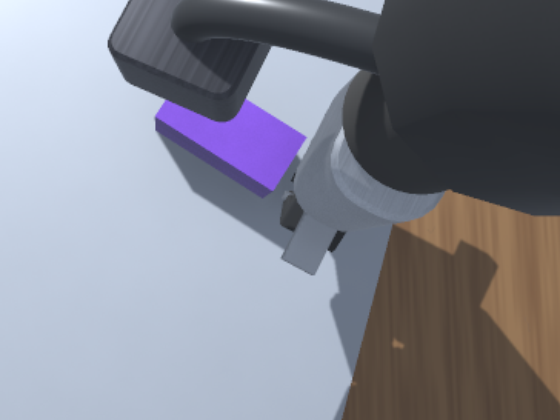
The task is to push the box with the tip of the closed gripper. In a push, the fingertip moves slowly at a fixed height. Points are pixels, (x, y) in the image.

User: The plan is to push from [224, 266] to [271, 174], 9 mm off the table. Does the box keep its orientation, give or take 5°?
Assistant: No.

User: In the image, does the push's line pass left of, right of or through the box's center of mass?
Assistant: Right of it

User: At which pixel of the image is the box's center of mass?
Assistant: [227, 133]

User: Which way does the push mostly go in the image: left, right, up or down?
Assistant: up
